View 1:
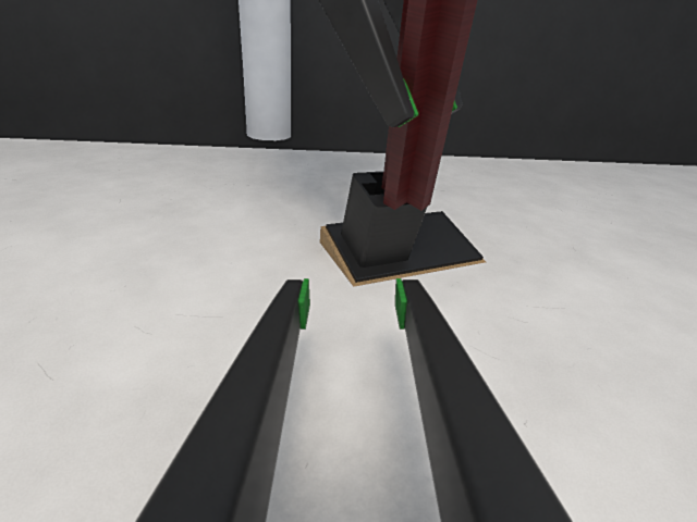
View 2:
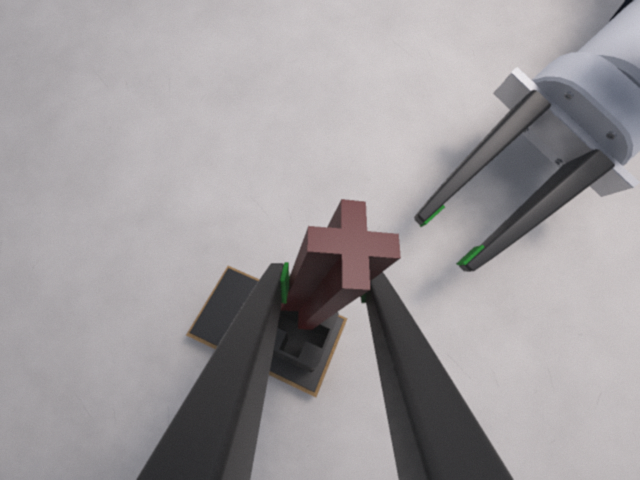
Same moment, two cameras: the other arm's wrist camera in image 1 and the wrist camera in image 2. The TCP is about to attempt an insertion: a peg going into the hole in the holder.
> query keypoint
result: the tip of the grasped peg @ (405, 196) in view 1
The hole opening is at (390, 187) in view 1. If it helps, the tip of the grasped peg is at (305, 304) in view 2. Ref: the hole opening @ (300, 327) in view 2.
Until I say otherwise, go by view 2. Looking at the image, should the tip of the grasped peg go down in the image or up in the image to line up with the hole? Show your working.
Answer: Tip at (305, 304), hole at (300, 327)
Gap along the axis ≈ 2.2 mm
Pushed straight in, it lands at (305, 305)
Its miss has a component of 21.6 px up in the image
Scale that way ≈ 1.63 px/mm
Offset = 21.6 / 1.63 = 13.3 mm
Answer: down

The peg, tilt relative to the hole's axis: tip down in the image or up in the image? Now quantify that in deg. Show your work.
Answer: Tip at (305, 304)
50 mm back along its center line: (321, 285)
If it were straight, that would be at (308, 278)
The difference has a component of 5.8 px down in the image
At about 2.02 px/mm, that's 5.8 / 2.02 = 2.9 mm
Its rear end leans asin(2.9 / 50) = 3° that way, so its tip points up in the image
Answer: up, 3°

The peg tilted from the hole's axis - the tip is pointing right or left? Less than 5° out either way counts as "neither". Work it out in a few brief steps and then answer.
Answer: Tip at (305, 304)
50 mm back along its center line: (321, 285)
If it were straight, that would be at (308, 278)
The difference has a component of 13.0 px right
At about 2.11 px/mm, that's 13.0 / 2.11 = 6.2 mm
Its rear end leans asin(6.2 / 50) = 7° that way, so its tip points left
Answer: left

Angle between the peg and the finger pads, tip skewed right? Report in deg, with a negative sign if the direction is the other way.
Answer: -11

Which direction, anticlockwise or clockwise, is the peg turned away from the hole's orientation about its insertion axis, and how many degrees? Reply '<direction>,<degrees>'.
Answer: anticlockwise,23

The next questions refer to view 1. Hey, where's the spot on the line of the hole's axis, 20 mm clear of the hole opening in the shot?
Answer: (398, 157)

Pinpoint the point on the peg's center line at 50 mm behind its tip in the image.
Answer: (419, 112)

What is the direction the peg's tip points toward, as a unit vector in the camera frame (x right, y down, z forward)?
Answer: [-0.04, 0.70, 0.71]

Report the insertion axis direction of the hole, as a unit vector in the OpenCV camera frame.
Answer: [-0.16, 0.73, 0.67]

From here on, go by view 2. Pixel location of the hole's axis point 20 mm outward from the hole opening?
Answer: (301, 320)

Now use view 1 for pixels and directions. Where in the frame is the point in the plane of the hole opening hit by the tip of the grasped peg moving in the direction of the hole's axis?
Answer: (404, 199)

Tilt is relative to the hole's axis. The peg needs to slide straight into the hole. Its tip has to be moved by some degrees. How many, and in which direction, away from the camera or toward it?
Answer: 4 degrees, toward the camera.

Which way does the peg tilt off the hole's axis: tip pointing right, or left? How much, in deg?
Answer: right, 6°

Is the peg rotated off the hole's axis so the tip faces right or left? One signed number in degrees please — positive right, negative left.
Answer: 6
